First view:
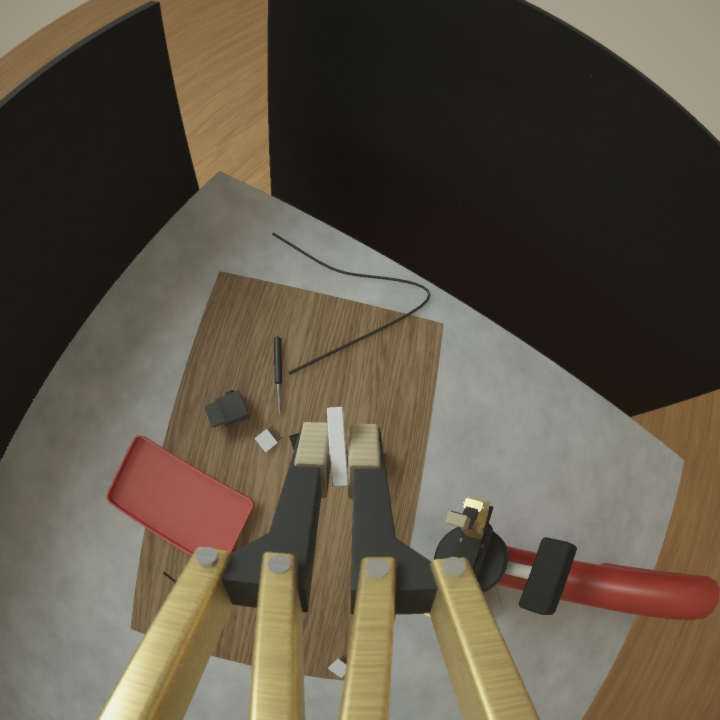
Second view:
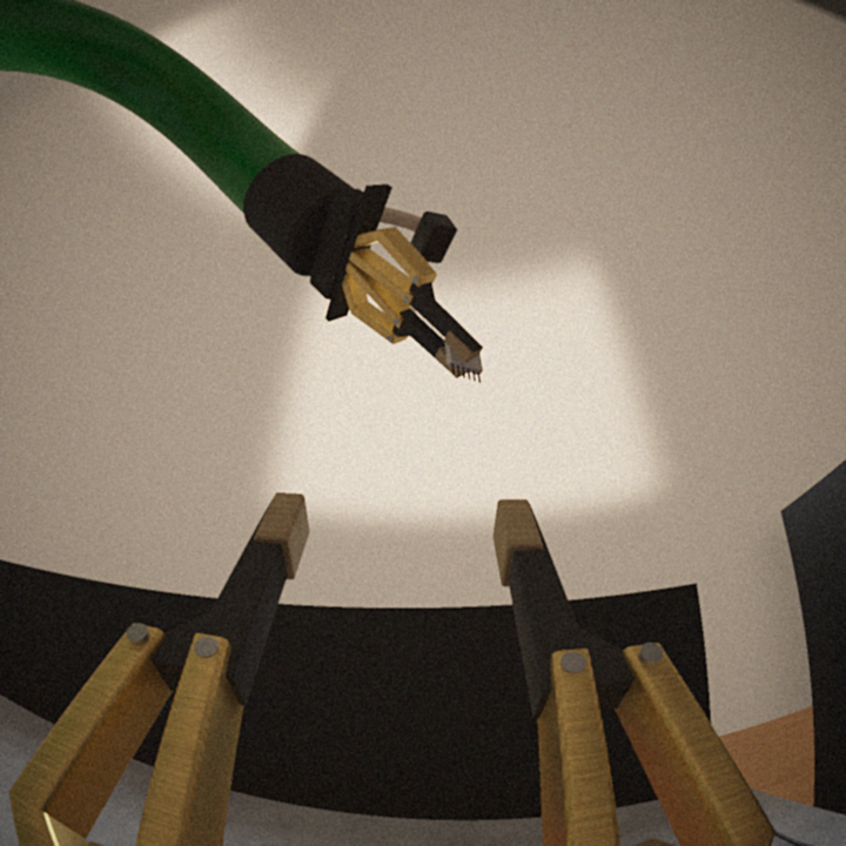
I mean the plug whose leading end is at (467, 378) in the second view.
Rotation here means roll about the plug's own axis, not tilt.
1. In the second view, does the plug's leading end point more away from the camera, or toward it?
toward
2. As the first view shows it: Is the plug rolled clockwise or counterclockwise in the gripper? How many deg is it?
counterclockwise, 6°
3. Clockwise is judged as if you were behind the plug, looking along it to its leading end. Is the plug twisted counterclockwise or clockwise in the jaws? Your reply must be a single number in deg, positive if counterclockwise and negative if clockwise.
6
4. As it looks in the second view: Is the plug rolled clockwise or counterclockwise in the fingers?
clockwise
